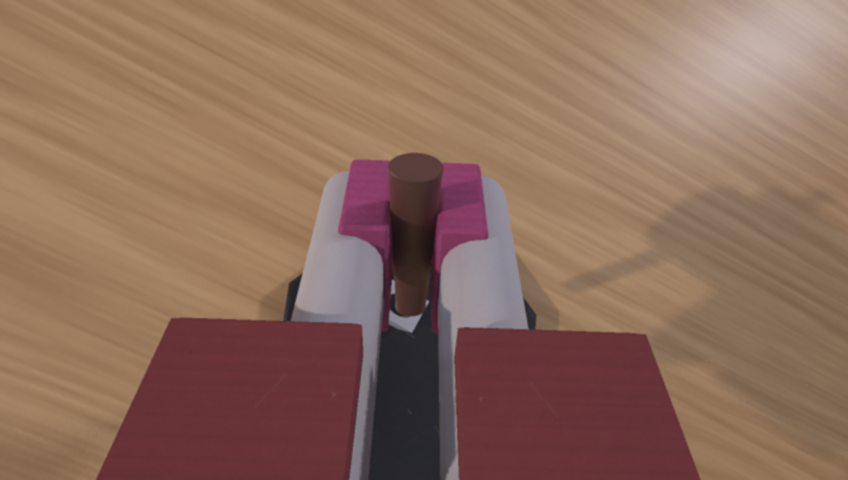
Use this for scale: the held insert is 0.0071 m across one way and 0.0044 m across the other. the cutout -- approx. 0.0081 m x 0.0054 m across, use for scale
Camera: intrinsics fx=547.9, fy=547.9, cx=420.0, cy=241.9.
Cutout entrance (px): (400, 305)
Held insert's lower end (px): (410, 307)
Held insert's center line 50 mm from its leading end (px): (413, 218)
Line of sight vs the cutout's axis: 11°
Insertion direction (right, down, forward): [-0.23, 0.10, 0.97]
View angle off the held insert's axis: 16°
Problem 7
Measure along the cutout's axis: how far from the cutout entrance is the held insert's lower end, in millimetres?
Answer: Unclear when looking along the axis: roughly 6 to 22 mm. A look from the side would help.
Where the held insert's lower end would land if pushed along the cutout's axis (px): (400, 307)
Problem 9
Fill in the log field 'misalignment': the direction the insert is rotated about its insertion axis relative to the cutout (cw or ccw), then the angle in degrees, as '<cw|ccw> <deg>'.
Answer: ccw 26
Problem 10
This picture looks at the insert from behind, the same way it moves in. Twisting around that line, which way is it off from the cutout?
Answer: Counterclockwise.
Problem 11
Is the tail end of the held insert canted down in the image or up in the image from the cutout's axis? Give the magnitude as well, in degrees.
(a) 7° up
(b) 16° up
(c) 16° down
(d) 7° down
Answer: b
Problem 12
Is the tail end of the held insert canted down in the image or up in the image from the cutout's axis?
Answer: Up
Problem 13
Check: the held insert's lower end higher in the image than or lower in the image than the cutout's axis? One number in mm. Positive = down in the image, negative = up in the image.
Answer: 0.4
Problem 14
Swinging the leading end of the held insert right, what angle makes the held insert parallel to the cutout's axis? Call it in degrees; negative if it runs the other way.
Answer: -11
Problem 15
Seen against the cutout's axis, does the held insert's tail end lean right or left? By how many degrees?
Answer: Left, 11°
